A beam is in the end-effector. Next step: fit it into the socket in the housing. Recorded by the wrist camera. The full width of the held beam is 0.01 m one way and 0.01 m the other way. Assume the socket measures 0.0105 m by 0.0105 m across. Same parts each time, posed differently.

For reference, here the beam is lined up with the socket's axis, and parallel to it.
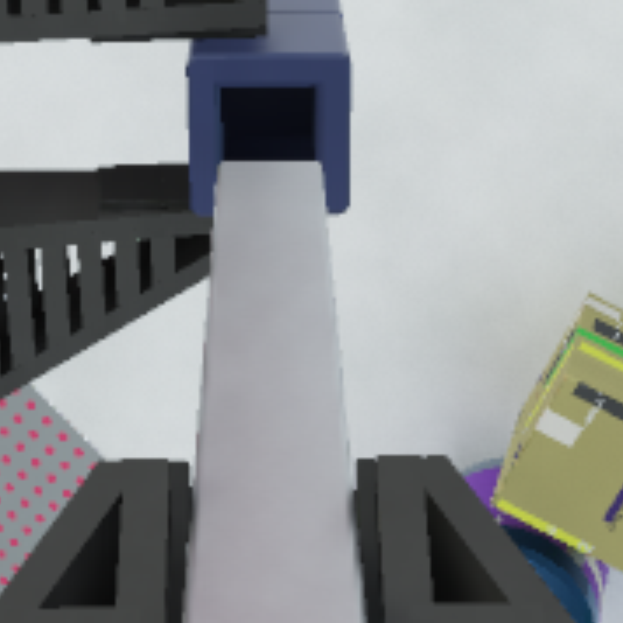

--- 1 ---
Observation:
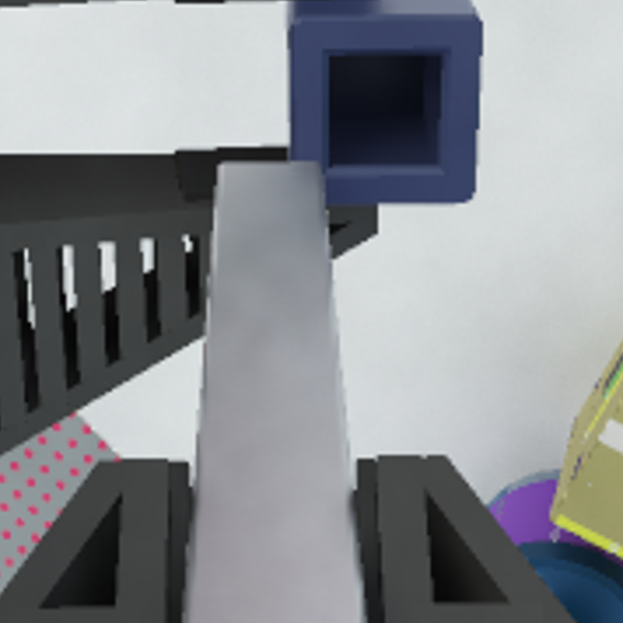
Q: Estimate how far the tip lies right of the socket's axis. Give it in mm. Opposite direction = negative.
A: -11.9
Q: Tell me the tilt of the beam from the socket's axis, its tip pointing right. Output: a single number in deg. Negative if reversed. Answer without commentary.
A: 0
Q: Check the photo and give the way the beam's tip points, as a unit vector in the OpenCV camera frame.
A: [0.00, -0.50, 0.87]

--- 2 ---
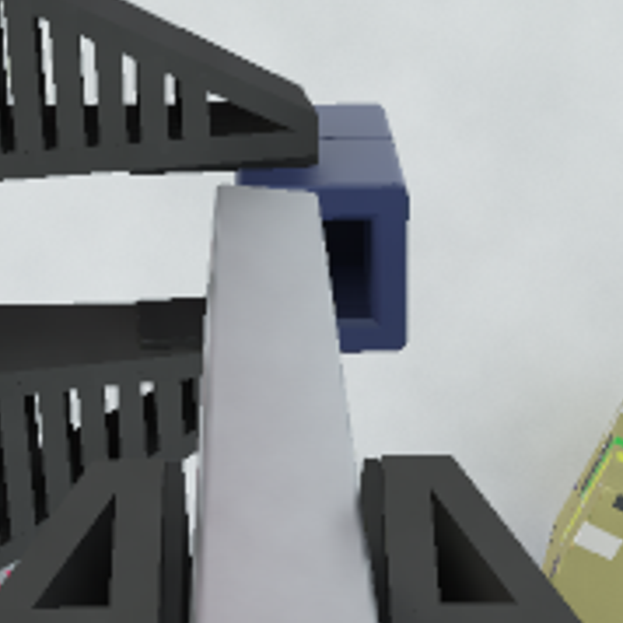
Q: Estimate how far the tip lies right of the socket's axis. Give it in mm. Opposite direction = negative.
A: -5.7
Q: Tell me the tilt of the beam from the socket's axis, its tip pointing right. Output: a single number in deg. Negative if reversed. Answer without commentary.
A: -1
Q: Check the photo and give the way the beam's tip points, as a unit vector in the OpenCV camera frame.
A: [-0.01, -0.47, 0.88]
